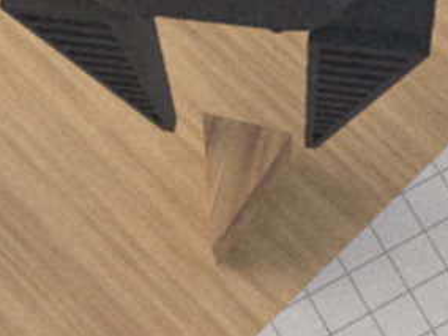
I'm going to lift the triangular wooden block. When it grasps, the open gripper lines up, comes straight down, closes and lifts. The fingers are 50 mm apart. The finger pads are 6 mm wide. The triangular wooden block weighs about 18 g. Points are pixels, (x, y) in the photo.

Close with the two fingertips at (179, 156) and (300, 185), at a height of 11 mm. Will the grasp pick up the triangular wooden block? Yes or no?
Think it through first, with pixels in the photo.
Way in: clear.
The fingers overlap it by 22 mm from their tips.
Width at the pads: 29 mm
Once gripped, the pads press on it about 20° from head-on.
Weight: about 18 g
Center of mass: (237, 176), 4 mm horizontally from the middle of where it's gripped
The pads can hold that.
Answer: Yes
